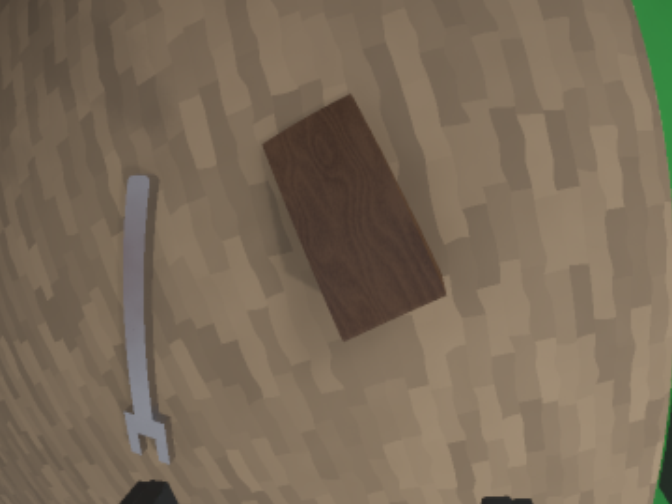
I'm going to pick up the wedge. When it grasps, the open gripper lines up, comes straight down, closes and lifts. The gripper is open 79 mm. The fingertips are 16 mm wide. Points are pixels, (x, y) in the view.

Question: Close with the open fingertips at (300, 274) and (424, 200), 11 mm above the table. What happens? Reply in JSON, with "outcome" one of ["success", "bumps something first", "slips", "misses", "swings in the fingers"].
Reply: {"outcome": "success"}
